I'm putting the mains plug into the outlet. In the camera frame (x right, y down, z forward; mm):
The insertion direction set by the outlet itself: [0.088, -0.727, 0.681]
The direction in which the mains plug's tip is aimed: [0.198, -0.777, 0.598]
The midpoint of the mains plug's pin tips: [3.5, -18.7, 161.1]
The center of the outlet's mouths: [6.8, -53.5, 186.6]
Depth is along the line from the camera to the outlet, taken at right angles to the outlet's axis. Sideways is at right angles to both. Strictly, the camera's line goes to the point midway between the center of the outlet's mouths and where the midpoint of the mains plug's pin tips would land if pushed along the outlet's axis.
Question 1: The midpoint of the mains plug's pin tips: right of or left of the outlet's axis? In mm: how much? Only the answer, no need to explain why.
right, 0.9 mm

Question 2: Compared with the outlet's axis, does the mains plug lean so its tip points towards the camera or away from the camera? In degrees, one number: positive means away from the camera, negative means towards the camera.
-6

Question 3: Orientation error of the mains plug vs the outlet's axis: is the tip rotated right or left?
right

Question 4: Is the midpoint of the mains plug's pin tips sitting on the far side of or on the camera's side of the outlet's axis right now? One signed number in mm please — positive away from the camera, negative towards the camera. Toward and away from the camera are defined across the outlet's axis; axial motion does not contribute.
+5.1
